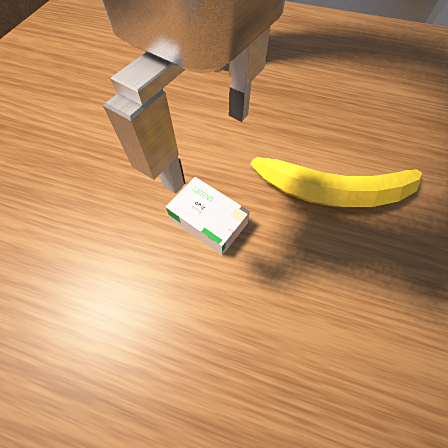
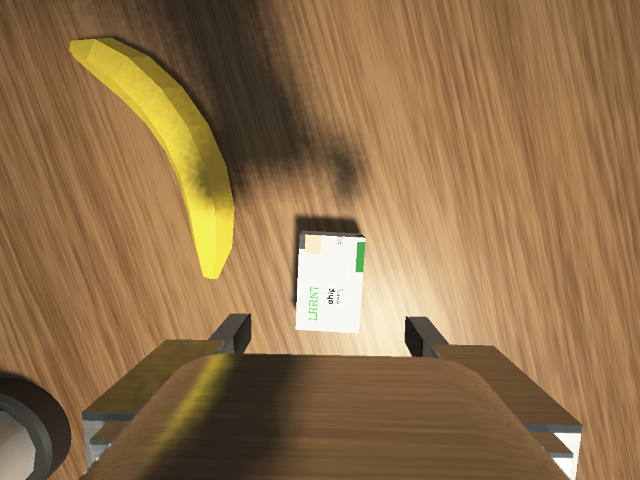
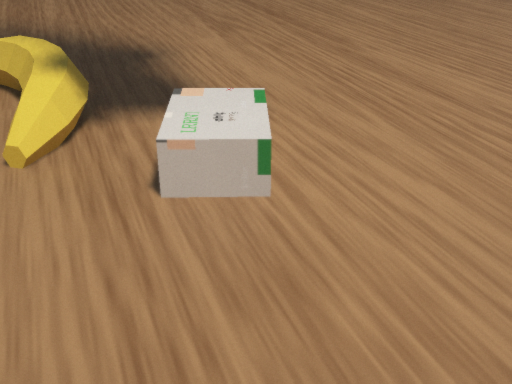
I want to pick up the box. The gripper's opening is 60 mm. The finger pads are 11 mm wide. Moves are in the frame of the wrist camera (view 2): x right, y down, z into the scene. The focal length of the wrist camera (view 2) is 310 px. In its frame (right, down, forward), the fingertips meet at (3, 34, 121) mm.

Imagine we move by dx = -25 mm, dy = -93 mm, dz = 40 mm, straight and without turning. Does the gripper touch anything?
No

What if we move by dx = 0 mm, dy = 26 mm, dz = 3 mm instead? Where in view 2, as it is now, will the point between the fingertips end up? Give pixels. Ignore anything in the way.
(327, 390)

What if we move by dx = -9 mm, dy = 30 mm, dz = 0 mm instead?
(305, 403)

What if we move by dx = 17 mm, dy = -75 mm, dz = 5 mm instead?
(368, 139)

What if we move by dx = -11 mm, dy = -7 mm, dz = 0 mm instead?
(300, 310)

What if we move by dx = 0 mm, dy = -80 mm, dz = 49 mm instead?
(325, 156)

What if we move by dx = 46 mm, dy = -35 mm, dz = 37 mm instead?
(416, 239)

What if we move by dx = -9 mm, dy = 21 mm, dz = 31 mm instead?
(307, 351)

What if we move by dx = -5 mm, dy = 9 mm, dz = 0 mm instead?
(315, 349)
